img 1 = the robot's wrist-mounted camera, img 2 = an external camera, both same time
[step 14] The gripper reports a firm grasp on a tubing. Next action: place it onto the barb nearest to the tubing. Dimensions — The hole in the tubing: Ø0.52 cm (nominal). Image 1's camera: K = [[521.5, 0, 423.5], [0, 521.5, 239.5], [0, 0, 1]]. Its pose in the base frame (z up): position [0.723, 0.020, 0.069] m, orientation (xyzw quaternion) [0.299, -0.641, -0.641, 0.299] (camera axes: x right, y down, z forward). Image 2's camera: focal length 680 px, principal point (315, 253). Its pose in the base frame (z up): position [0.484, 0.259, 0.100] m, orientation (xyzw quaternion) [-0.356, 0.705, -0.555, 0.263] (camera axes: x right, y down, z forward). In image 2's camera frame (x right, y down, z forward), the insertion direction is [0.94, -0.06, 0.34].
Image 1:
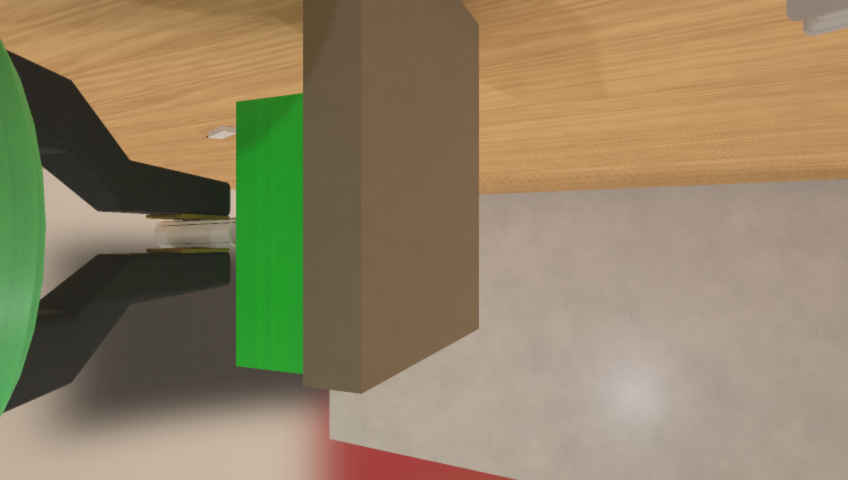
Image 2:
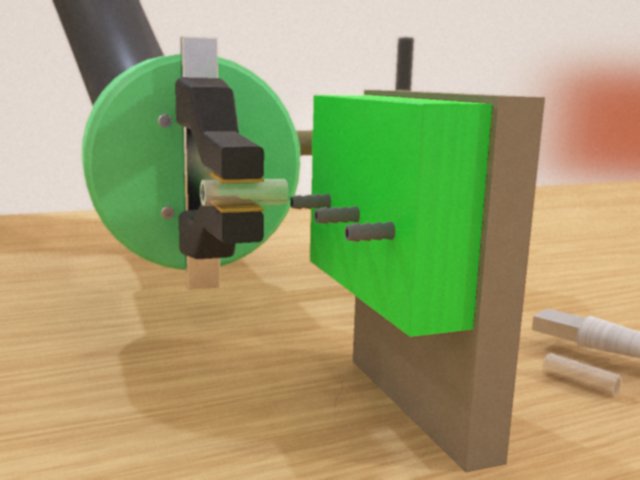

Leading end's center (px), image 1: (238, 232)
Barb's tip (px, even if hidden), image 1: (244, 218)
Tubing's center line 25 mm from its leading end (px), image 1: (166, 234)
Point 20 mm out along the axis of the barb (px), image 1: (184, 220)
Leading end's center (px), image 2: (285, 191)
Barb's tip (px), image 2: (291, 202)
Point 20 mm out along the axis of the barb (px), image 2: (227, 204)
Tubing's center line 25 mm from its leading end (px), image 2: (203, 192)
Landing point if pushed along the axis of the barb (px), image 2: (291, 191)
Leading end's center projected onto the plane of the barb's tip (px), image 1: (244, 232)
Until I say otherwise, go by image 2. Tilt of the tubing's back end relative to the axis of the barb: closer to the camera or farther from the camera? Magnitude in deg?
Closer, 1 deg
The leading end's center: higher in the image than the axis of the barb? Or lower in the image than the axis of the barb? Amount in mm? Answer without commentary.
Higher, 3.3 mm
